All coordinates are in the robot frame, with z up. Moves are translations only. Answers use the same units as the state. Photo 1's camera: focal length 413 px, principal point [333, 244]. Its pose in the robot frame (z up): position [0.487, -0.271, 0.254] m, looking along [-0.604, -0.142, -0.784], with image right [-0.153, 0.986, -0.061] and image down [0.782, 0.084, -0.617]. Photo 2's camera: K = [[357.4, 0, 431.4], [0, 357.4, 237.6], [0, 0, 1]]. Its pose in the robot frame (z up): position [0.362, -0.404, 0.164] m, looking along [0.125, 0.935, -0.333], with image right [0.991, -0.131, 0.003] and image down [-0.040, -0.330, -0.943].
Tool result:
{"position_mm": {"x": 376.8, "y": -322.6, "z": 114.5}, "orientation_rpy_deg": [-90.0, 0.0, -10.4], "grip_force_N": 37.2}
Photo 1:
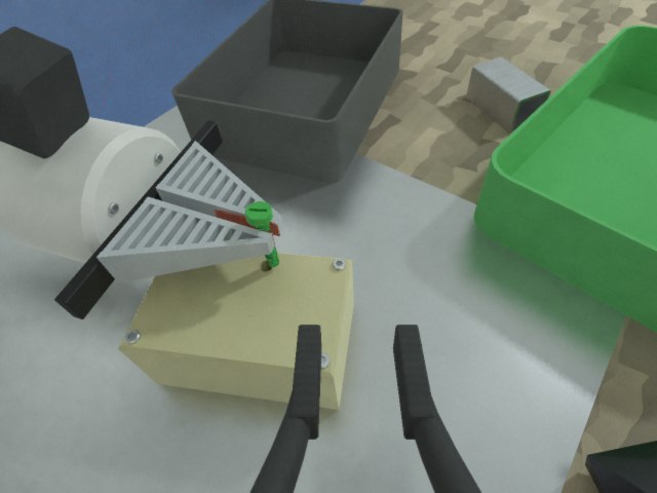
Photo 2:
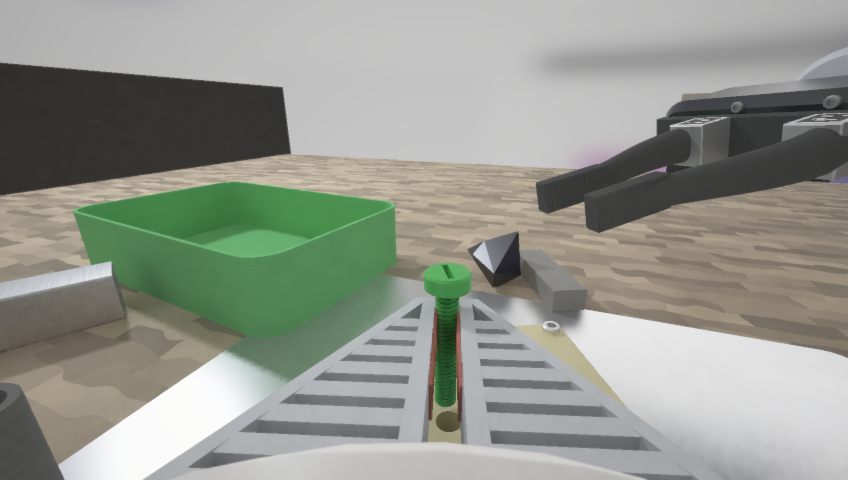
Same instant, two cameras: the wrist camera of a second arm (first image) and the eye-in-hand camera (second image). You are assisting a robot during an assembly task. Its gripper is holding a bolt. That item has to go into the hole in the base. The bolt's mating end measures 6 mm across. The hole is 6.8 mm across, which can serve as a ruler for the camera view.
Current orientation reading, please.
[-90.0, 0.0, -10.4]
